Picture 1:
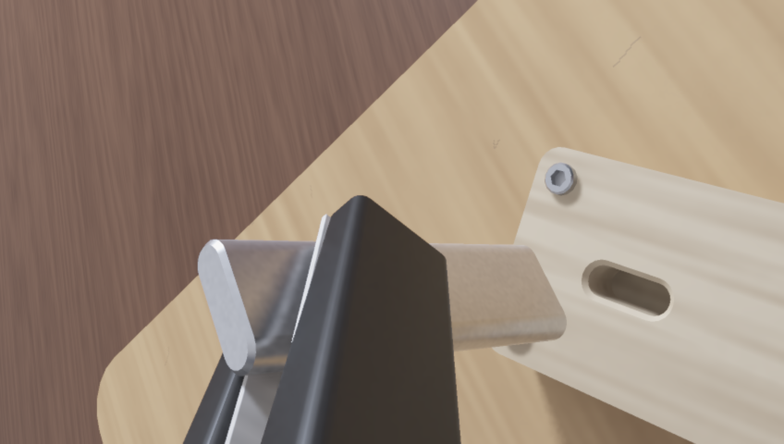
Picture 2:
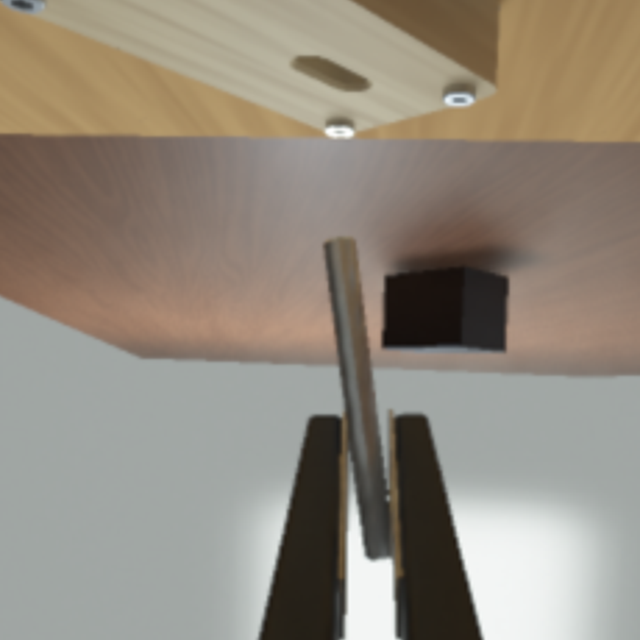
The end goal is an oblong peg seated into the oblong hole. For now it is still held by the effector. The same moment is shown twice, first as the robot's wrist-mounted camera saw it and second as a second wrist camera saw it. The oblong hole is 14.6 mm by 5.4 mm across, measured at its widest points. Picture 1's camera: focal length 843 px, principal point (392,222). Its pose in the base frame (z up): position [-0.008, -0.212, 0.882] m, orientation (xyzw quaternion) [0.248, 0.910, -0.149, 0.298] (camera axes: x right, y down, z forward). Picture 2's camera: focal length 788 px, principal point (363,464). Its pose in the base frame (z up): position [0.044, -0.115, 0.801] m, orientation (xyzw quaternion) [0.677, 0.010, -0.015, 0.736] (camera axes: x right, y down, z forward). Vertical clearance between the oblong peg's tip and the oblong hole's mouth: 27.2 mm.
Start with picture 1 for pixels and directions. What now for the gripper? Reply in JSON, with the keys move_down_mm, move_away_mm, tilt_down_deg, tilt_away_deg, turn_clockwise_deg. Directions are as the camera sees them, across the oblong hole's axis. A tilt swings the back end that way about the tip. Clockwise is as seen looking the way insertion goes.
{"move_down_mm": -2.1, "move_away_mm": -1.2, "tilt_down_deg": -6, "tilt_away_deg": -7, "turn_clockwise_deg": -41}
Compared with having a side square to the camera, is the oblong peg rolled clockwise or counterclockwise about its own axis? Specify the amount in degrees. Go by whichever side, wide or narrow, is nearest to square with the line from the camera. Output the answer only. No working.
28 degrees counterclockwise
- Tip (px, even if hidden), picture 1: (538,291)
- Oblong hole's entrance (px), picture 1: (626,289)
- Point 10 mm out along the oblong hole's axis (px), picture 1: (600,285)
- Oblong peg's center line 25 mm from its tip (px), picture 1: (412,297)
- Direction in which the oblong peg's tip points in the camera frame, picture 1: [0.72, 0.03, 0.69]
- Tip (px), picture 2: (339,245)
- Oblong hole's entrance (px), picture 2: (332,74)
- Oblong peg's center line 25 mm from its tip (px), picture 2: (359,397)
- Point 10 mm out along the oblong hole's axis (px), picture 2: (330,138)
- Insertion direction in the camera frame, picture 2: [0.04, -1.00, -0.08]
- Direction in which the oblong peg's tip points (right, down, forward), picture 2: [-0.13, -0.99, -0.08]
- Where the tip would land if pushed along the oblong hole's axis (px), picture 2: (345,72)
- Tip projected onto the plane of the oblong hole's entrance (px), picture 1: (617,301)
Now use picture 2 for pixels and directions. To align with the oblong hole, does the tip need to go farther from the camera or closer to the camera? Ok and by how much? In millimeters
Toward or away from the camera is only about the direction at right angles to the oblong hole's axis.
1 mm farther
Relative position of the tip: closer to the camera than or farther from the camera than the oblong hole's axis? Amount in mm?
1 mm closer
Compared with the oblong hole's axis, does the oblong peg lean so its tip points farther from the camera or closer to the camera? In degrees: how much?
1 degree farther
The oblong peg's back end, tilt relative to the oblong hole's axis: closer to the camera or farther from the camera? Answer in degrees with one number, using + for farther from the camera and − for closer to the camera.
-1
